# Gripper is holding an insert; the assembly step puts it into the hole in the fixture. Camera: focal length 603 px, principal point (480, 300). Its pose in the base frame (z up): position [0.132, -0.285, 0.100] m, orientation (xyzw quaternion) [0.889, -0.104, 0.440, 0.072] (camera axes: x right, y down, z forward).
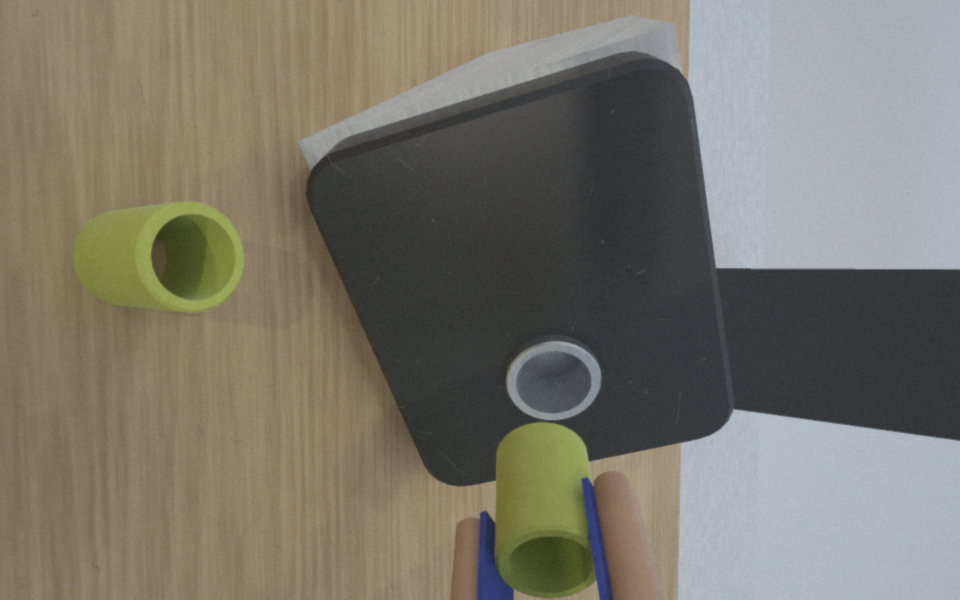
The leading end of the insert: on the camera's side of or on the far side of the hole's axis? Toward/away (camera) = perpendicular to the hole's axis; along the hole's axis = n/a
Camera's side
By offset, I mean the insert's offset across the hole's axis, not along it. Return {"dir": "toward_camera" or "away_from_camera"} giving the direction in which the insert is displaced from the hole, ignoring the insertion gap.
{"dir": "toward_camera"}
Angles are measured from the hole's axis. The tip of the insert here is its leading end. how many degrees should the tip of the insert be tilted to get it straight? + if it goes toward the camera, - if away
-2°
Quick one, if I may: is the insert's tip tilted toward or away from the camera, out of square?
Toward
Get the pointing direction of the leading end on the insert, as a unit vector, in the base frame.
[0.81, 0.27, -0.52]
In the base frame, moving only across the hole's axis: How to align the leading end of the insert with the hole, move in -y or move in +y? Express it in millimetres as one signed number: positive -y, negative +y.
+2.4
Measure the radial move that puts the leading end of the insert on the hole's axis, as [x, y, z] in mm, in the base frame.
[2.9, -2.4, 3.3]
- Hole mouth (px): (553, 383)
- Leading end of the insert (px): (541, 457)
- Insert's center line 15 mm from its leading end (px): (546, 518)
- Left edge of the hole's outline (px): (516, 386)
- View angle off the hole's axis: 35°
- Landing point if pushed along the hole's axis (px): (534, 376)
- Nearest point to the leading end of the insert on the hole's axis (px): (564, 465)
